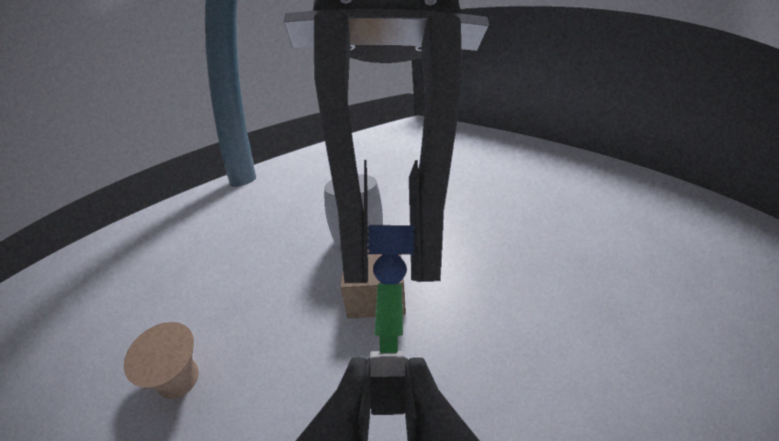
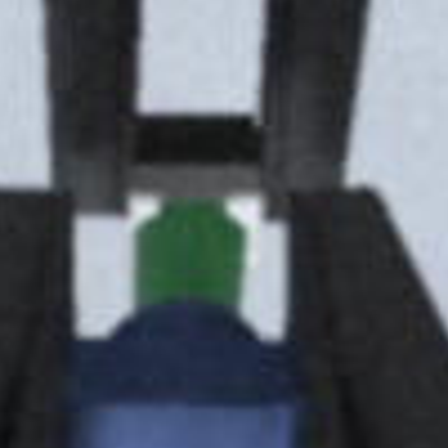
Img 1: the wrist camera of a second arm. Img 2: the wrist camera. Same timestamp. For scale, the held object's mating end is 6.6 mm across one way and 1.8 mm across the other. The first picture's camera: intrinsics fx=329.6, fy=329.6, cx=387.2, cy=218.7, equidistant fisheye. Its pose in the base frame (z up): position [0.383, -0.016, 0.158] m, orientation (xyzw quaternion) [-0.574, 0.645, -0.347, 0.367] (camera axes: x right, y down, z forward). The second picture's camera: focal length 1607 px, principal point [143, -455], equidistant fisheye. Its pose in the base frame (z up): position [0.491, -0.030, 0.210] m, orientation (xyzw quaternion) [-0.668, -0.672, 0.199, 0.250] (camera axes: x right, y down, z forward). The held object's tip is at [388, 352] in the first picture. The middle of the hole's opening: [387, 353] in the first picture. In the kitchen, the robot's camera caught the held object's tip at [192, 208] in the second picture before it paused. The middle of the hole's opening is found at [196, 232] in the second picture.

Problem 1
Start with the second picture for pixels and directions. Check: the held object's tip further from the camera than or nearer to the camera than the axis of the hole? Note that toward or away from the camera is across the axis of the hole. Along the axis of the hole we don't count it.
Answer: Nearer

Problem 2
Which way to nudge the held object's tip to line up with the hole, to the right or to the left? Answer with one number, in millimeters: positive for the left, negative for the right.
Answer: -0.3

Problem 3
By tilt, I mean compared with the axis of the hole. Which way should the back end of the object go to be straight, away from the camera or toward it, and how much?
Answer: Away from the camera, 2 degrees.
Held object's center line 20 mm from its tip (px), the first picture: [389, 297]
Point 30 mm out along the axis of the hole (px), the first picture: [386, 272]
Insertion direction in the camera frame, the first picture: [0.01, 0.99, -0.14]
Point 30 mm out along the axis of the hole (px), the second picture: [196, 391]
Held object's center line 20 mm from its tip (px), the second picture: [187, 296]
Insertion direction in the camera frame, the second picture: [0.03, -0.01, 1.00]
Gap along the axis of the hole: 1.2 mm
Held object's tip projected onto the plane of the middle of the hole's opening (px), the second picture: [192, 202]
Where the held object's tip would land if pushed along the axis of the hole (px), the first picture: [388, 355]
